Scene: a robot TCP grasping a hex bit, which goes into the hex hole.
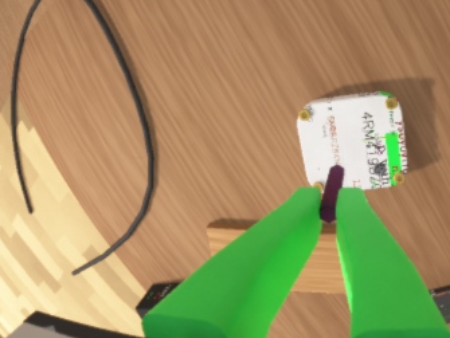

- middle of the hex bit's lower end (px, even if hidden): (337, 171)
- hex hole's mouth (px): (380, 169)
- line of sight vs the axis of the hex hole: 21 degrees
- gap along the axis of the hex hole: 31.6 mm
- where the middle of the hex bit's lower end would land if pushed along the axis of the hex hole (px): (341, 151)

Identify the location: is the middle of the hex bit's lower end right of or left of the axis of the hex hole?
left

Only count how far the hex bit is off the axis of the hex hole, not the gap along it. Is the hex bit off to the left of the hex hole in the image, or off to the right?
It's off to the left.

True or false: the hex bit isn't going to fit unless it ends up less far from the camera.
False

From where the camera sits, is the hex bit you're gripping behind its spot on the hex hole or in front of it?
In front

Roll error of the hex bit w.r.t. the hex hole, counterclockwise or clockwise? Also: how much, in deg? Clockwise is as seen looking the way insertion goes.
8 degrees clockwise
